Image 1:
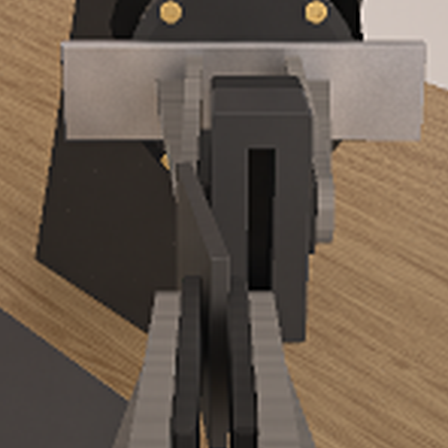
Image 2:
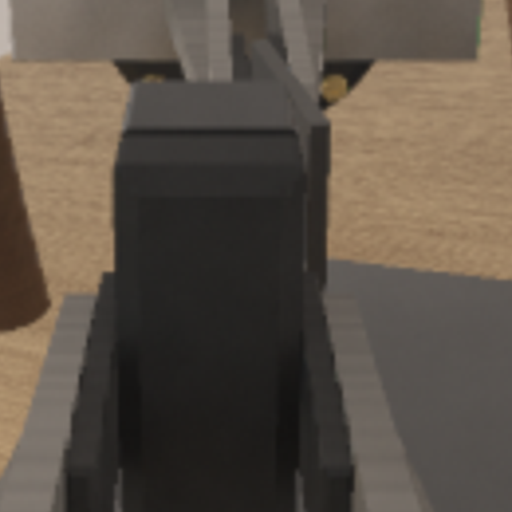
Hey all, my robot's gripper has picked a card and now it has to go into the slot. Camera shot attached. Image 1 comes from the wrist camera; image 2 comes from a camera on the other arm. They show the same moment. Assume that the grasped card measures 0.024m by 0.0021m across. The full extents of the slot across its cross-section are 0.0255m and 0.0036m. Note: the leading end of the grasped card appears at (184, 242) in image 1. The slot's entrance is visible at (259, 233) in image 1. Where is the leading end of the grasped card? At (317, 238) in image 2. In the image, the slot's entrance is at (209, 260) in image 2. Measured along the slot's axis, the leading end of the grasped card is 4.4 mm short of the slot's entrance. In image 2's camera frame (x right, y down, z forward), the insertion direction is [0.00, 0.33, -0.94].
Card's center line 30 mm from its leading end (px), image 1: (216, 349)
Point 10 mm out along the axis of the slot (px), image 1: (263, 262)
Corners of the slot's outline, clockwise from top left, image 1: (248, 149), (274, 149), (270, 312), (246, 311)
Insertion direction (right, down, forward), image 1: [0.01, -0.32, 0.95]
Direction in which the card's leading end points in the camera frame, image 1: [-0.14, -0.31, 0.94]
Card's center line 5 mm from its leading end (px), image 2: (306, 218)
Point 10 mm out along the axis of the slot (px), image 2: (209, 219)
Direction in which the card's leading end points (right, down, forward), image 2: [0.15, 0.33, -0.93]
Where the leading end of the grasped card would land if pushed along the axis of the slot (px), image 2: (321, 256)
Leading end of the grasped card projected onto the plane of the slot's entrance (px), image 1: (185, 230)
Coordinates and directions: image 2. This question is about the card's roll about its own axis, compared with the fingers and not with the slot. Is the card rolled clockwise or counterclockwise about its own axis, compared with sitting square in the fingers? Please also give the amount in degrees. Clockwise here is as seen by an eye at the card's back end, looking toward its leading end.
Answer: 0°
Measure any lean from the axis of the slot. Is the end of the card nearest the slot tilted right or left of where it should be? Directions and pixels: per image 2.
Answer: right
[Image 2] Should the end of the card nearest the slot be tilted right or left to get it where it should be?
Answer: left
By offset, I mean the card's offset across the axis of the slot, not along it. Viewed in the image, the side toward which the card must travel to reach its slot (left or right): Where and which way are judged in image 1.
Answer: Right
